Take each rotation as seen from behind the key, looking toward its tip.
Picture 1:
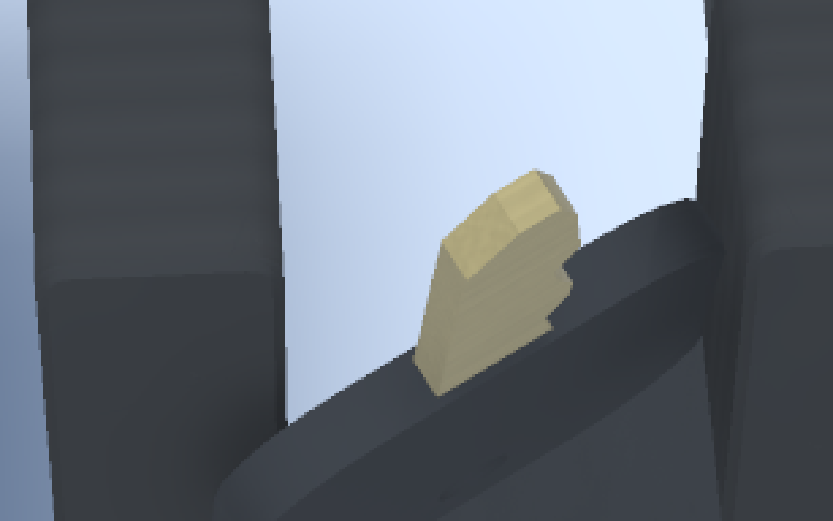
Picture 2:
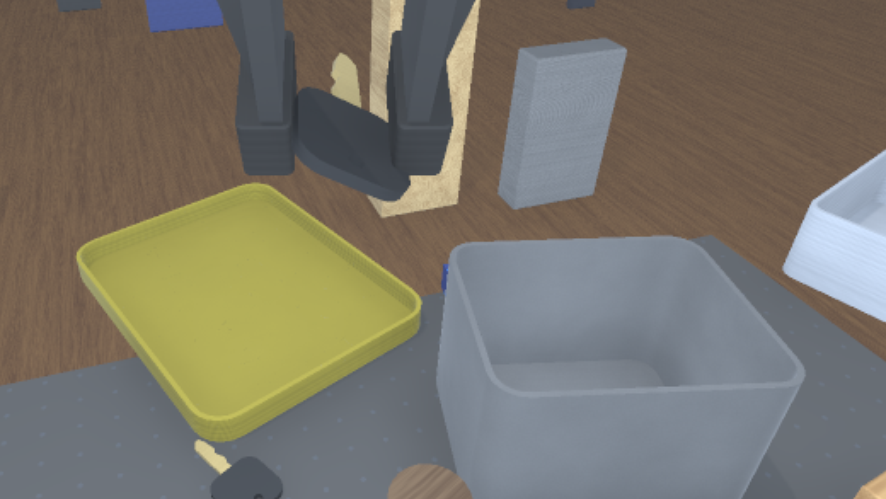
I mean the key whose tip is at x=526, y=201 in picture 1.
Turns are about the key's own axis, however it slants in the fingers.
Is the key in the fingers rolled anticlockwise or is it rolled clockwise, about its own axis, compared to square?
clockwise
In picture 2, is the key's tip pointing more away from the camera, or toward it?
away
